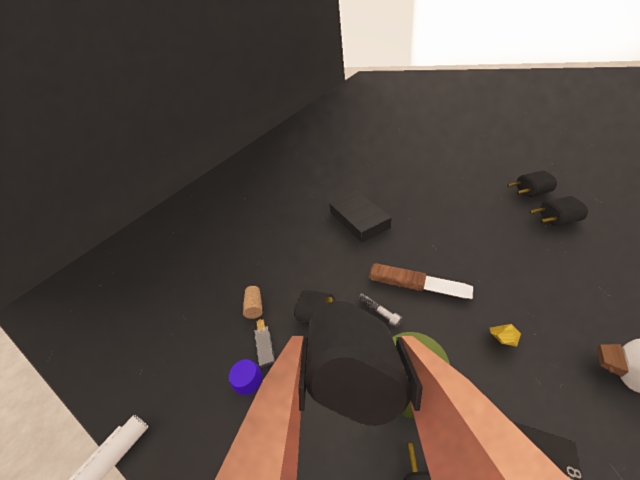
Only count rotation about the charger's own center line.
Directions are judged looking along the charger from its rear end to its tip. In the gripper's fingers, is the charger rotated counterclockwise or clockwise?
Clockwise
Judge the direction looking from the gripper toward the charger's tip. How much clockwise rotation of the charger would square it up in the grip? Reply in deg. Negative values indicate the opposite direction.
-31
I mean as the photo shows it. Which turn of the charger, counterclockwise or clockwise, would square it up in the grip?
Counterclockwise
